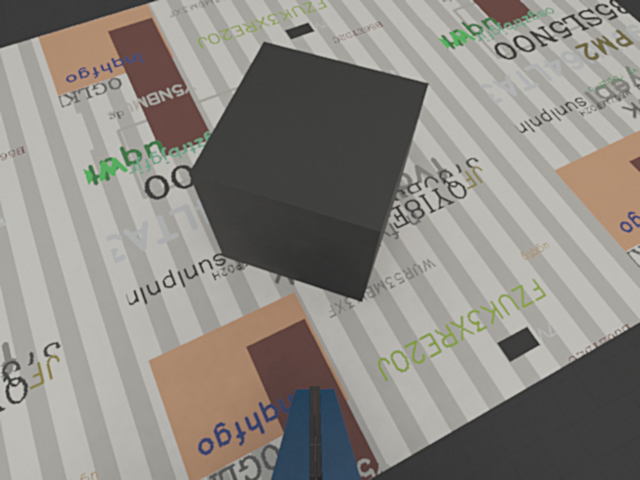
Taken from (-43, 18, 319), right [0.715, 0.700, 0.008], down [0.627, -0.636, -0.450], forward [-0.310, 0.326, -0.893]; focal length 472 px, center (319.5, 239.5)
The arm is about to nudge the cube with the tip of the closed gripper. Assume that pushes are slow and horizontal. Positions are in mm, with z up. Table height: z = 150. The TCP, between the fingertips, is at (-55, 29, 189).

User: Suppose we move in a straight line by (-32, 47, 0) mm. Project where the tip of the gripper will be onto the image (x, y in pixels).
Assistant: (347, 220)

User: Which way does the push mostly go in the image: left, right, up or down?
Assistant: up

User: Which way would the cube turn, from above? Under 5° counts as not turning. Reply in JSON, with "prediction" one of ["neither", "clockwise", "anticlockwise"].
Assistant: {"prediction": "anticlockwise"}
